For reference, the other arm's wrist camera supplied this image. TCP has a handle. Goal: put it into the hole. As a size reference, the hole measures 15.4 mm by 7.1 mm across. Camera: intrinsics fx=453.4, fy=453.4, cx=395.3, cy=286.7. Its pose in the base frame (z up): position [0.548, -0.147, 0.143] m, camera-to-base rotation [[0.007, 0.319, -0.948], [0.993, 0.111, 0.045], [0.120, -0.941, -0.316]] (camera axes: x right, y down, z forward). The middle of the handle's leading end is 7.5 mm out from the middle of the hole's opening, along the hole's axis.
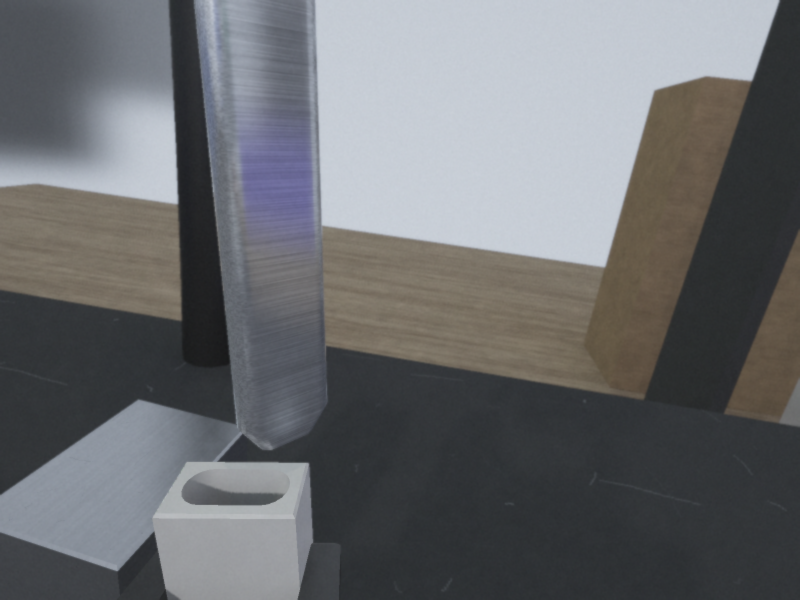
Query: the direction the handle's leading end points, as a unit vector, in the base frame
[0.01, 0.10, -0.99]
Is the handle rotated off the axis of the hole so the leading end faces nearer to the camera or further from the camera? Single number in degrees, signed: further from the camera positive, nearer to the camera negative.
-1
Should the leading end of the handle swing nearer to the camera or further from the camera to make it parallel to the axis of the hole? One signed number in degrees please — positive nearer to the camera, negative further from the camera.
-1
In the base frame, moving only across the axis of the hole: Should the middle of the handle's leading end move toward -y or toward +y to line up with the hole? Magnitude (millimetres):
7 mm -y
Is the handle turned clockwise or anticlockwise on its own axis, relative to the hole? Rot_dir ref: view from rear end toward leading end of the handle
anticlockwise
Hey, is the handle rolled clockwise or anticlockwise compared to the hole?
anticlockwise
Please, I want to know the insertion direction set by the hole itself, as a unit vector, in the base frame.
[0.00, 0.10, -1.00]
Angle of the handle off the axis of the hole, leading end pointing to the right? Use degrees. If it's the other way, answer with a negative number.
0
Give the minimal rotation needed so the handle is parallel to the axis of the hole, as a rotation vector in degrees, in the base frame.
[0, 1, 0]
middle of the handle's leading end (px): (285, 436)
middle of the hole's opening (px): (236, 486)
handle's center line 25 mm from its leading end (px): (275, 270)
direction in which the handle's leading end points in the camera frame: [-0.02, 0.95, 0.31]
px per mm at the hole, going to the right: 7.4
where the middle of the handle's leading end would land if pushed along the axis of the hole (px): (288, 478)
